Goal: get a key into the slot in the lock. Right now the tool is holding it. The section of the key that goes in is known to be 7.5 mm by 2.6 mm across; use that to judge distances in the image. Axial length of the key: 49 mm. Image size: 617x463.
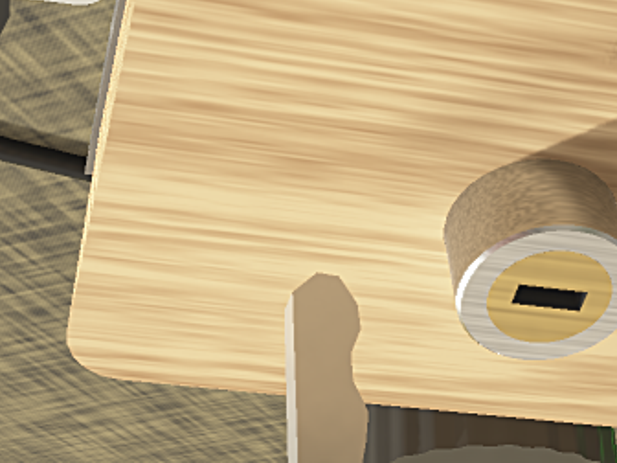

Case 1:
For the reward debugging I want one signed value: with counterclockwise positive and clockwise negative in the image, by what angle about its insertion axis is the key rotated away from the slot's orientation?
-5°
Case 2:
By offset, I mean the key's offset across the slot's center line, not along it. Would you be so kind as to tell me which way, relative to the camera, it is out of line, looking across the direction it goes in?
Toward the camera
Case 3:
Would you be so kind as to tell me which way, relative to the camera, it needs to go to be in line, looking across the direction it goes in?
Away from the camera
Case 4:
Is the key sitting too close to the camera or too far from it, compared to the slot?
Too close
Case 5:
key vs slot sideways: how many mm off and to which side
23 mm, left
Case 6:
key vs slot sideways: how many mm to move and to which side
23 mm, right
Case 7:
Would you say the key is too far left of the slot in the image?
Yes
